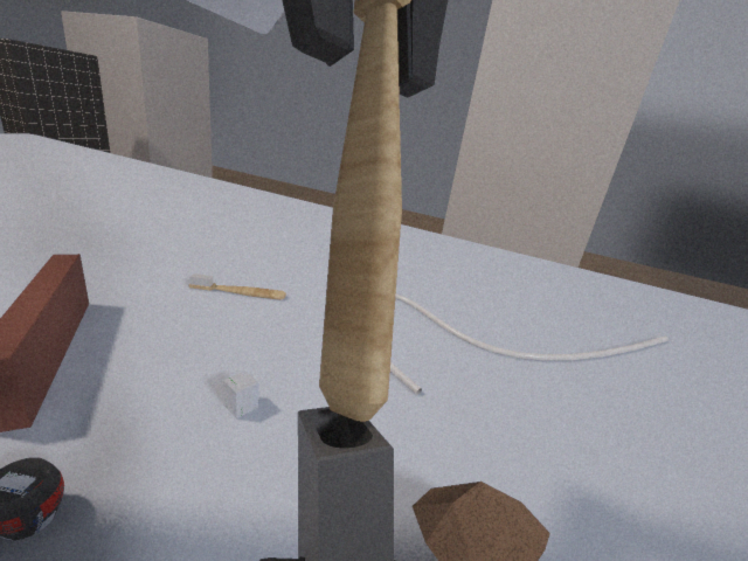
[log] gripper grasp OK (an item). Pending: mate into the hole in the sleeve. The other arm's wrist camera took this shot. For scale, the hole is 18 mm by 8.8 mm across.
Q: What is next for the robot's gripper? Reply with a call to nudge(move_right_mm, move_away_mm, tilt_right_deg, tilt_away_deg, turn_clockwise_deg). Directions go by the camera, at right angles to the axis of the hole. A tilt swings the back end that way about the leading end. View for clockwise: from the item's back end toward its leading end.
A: nudge(-1.9, -2.8, -5, -1, 31)

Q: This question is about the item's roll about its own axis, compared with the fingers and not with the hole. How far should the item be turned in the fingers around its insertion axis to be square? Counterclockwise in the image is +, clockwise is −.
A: -7°

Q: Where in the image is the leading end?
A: (350, 413)

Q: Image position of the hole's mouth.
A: (340, 425)

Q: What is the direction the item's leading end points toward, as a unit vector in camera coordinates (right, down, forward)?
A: [-0.07, 1.00, -0.02]

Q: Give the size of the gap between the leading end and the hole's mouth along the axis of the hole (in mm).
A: 1

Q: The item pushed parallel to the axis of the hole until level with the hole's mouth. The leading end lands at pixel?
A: (350, 419)

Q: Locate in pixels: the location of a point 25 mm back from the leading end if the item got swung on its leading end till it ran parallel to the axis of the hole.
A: (350, 281)
